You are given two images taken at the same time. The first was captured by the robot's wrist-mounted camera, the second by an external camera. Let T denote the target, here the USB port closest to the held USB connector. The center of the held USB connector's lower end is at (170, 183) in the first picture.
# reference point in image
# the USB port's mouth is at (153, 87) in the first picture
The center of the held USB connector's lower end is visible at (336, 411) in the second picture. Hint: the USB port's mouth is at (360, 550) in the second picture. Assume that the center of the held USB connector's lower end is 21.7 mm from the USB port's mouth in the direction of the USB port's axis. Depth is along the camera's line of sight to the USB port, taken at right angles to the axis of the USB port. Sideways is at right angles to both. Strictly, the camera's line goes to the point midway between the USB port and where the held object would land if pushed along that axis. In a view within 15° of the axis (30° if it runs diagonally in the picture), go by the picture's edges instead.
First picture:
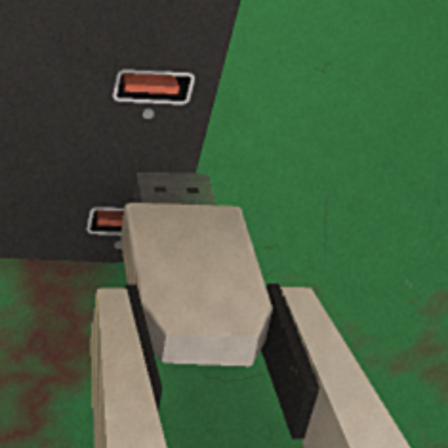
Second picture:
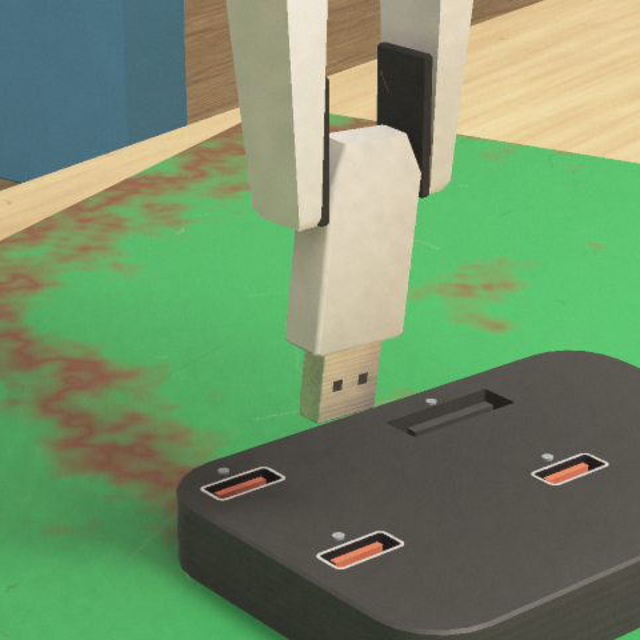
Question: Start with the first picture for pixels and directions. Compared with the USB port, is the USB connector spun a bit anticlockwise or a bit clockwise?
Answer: anticlockwise

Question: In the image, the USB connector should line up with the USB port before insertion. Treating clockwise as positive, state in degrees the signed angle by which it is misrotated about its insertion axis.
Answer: -3.8°

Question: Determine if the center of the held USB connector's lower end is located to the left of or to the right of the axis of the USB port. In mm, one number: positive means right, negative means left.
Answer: -2.4

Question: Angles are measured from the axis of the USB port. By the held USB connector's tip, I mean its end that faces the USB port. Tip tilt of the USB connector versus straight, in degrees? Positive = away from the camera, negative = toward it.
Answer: +4.7°

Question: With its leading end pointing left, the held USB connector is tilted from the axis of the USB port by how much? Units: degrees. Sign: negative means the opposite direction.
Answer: -2.3

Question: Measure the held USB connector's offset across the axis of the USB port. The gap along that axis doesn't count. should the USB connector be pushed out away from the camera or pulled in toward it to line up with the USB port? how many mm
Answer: pulled in toward the camera, 5.3 mm

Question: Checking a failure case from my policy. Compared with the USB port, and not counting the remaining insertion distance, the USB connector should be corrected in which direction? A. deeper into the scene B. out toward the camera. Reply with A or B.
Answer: B
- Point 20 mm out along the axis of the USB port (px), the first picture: (174, 148)
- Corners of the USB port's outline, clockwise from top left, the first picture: (121, 72), (192, 76), (185, 101), (115, 98)
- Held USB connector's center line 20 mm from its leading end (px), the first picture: (186, 251)
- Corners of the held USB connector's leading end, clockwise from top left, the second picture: (297, 414), (354, 397), (374, 408), (317, 424)
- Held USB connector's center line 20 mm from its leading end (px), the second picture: (349, 288)
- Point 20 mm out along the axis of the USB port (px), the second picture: (362, 433)
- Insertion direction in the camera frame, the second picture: [-0.04, 0.89, 0.45]
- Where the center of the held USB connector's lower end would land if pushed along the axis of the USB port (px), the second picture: (335, 536)
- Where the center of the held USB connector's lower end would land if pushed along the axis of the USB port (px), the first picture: (148, 115)
